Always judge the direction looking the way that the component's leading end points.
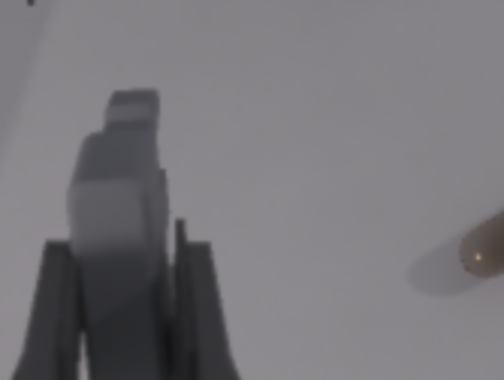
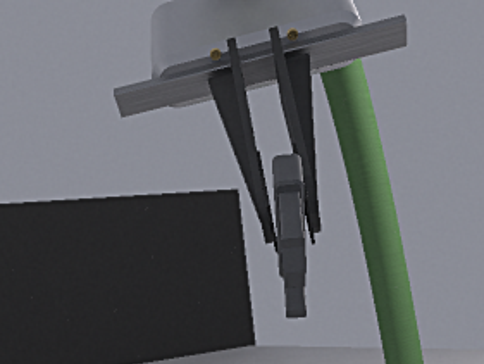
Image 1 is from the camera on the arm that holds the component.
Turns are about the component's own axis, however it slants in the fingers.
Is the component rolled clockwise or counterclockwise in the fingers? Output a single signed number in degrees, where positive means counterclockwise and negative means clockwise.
6

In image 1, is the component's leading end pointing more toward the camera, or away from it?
away

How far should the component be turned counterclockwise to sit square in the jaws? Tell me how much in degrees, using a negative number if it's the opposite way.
-6
